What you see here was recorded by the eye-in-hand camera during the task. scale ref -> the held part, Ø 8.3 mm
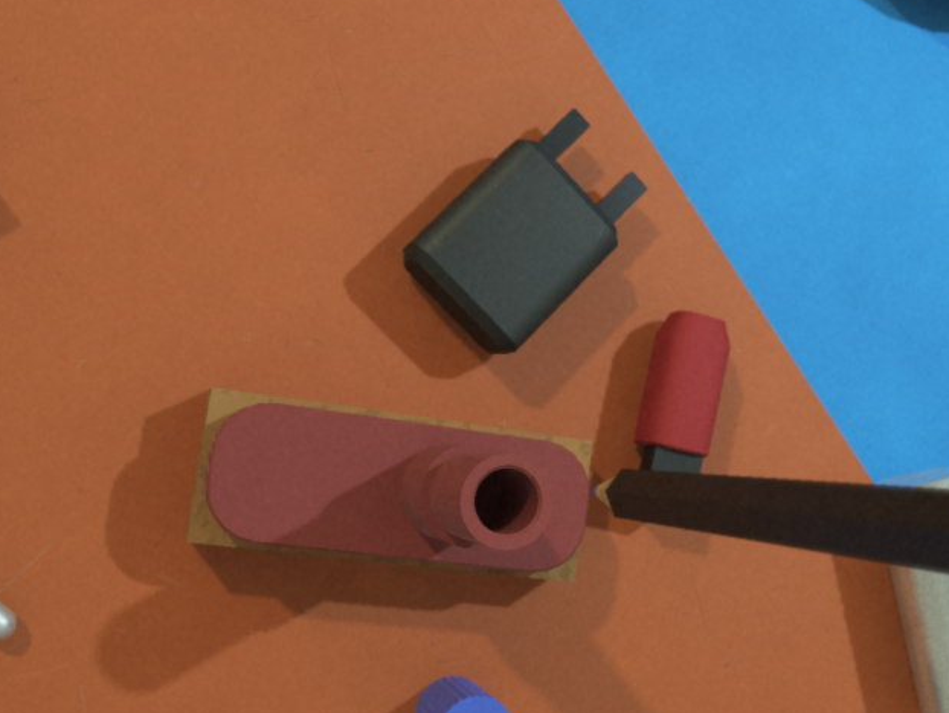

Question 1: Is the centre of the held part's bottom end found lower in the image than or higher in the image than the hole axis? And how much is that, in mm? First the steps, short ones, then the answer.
Leading end at (595, 490), hole at (507, 501)
Gap along the axis ≈ 47.4 mm
Pushed straight in, it lands at (515, 481)
Its miss has a component of 21.3 px toward the top of the picture
Scale that way ≈ 5.17 px/mm
Offset = 21.3 / 5.17 = 4.1 mm
So: Higher, 4.1 mm
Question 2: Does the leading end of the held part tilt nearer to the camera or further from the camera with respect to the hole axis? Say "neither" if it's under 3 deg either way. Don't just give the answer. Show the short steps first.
Leading end at (595, 490)
50 mm back along its center line: (728, 506)
If it were straight, that would be at (728, 506)
The difference has a component of 0.0 px nearer to the camera
At about 7.48 px/mm, that's 0.0 / 7.48 = 0.0 mm
Its back end leans asin(0.0 / 50) = 0° that way
So: neither
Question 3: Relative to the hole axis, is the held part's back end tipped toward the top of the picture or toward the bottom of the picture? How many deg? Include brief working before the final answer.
Leading end at (595, 490)
50 mm back along its center line: (728, 506)
If it were straight, that would be at (728, 506)
The difference has a component of 0.0 px toward the bottom of the picture
At about 8.24 px/mm, that's 0.0 / 8.24 = 0.0 mm
Its back end leans asin(0.0 / 50) = 0° that way
So: 0 deg
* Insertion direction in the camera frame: [-0.33, 0.04, 0.94]
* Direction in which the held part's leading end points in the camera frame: [-0.33, 0.04, 0.94]
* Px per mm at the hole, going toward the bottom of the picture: 5.2
